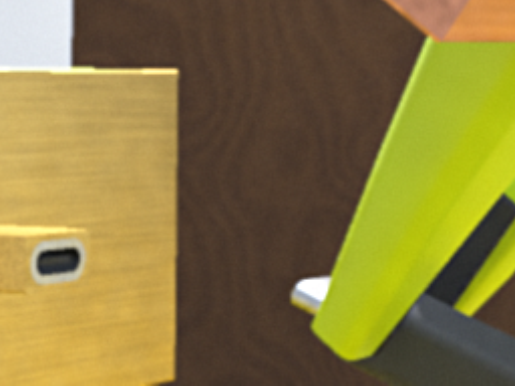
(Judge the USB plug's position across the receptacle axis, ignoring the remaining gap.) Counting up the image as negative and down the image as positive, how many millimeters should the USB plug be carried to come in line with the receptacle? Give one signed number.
-2 mm
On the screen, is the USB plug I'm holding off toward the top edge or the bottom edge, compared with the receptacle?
bottom
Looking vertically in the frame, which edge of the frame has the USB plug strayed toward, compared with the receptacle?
The bottom edge
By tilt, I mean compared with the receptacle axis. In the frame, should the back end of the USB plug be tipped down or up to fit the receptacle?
up
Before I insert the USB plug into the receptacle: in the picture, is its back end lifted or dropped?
Dropped
